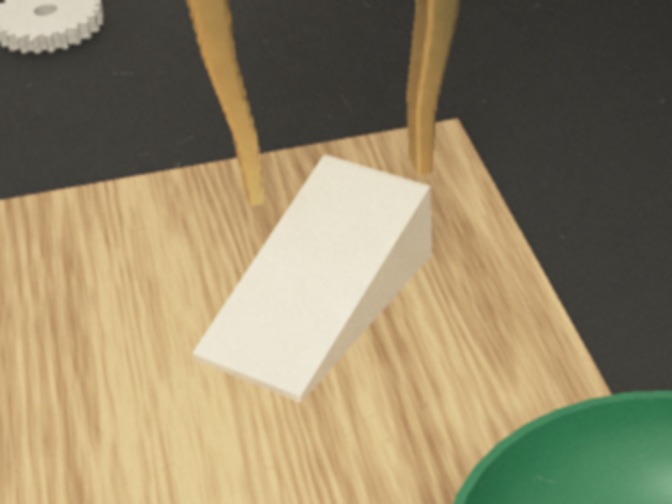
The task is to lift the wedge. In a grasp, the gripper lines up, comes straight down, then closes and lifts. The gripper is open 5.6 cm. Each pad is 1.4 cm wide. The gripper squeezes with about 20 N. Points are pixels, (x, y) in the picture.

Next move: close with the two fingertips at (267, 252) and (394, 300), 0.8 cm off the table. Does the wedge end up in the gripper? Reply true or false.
true
